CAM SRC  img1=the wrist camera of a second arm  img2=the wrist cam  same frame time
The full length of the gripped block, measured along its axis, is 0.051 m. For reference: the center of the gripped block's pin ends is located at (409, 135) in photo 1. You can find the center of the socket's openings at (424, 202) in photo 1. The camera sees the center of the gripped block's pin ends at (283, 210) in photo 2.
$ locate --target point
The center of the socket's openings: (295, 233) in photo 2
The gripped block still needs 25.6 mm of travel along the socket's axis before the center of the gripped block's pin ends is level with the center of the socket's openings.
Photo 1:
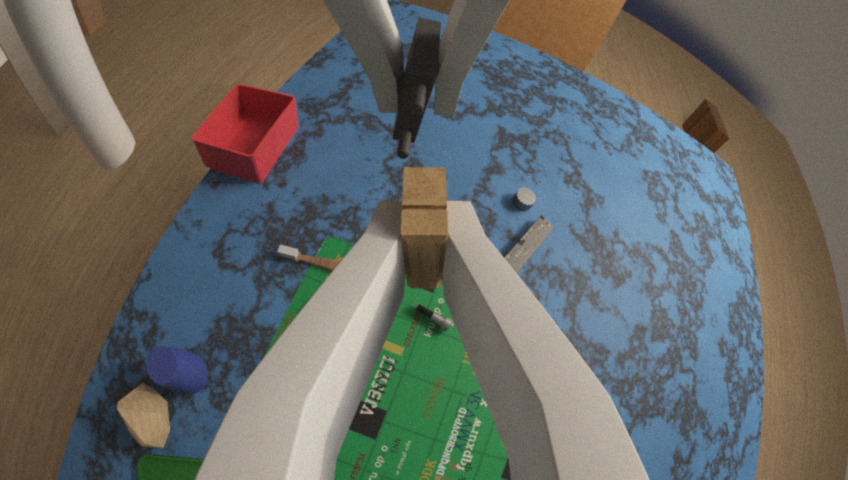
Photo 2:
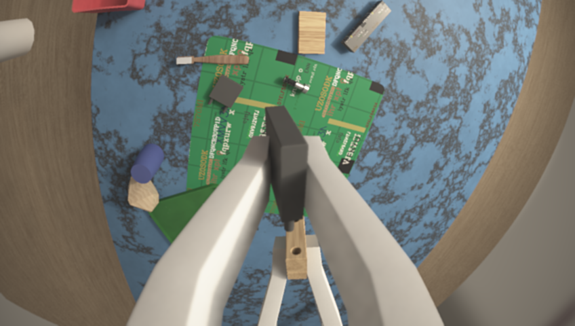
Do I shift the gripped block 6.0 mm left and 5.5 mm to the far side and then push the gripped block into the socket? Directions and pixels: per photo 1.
Not yet. That move goes the wrong way. Swing the gripped block's rear end 3 deg left and 3 deg to the far side, pivoting on its tip. Roll it 13 deg clockwise, as seen from its rear end. Shift the gripped block 6.0 mm right and 5.5 mm to the far side. Then slide it straight in.
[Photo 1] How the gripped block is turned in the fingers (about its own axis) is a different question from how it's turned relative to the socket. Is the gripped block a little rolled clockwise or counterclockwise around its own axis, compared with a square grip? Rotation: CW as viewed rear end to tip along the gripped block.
counterclockwise
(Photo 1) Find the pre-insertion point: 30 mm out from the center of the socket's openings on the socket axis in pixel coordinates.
(425, 137)
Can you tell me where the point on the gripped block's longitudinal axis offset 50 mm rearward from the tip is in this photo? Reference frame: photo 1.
(419, 54)
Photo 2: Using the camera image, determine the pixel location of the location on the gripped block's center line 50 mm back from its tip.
(283, 123)
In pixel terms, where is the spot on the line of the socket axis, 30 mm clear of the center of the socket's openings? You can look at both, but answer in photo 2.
(293, 196)
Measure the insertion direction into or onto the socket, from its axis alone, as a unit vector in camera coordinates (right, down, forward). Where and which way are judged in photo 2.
[0.05, 0.85, 0.52]
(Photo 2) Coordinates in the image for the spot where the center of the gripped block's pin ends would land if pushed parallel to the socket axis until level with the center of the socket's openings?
(286, 241)
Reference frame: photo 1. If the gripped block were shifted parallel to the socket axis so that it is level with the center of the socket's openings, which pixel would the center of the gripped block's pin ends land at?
(406, 193)
